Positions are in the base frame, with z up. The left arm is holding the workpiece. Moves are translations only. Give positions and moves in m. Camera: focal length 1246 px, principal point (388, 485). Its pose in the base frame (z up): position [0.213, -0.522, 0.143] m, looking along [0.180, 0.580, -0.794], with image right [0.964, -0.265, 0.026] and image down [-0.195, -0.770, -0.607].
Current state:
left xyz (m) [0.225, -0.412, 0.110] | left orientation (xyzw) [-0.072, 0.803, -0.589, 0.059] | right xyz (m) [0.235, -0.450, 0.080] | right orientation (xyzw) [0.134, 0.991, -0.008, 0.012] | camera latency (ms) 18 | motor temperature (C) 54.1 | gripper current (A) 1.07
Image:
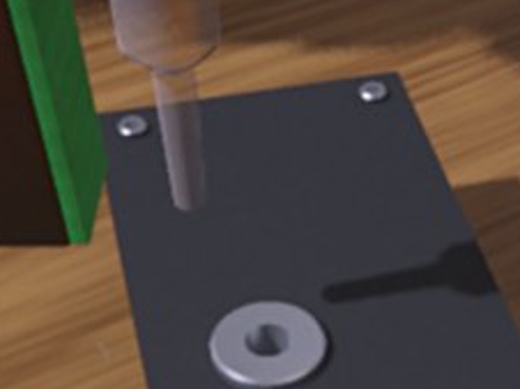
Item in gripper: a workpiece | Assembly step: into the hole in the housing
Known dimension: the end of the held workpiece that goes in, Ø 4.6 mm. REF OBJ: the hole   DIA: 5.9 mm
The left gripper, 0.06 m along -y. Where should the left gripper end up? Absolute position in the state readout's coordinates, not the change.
[0.225, -0.472, 0.110]
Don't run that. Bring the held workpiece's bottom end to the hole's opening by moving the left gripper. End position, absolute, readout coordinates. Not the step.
[0.232, -0.419, 0.092]
